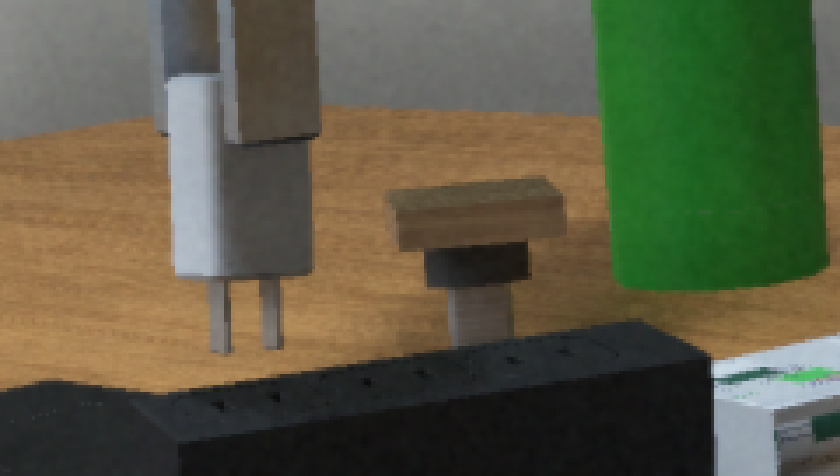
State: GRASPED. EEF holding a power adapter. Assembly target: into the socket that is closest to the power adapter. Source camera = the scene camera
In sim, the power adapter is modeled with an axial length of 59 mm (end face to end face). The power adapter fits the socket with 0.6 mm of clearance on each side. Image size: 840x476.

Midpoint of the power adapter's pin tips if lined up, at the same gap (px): (247, 351)
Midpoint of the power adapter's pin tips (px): (247, 351)
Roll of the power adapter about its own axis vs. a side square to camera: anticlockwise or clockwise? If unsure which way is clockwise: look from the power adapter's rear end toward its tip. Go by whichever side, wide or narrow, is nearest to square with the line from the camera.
Anticlockwise
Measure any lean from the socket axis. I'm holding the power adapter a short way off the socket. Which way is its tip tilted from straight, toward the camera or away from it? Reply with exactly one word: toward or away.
toward
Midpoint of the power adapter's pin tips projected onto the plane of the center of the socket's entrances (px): (250, 401)
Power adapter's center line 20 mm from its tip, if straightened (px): (240, 260)
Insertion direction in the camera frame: [0.06, 0.97, 0.25]
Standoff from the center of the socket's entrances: 11.1 mm
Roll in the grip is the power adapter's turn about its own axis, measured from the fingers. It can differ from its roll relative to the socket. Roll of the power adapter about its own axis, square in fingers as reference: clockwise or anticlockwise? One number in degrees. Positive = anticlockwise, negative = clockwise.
0
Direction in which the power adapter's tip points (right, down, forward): [0.04, 1.00, 0.07]
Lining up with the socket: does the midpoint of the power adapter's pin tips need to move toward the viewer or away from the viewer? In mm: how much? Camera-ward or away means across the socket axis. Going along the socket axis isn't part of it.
Unclear from this view: probably between 5.0 mm toward and 7.0 mm away. I'd look again from closer, or from another side.
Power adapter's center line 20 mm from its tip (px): (243, 258)
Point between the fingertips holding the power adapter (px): (237, 138)
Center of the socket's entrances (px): (251, 401)
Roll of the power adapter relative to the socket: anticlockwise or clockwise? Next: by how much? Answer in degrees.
Anticlockwise, 13 degrees
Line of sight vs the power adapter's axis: 85 degrees
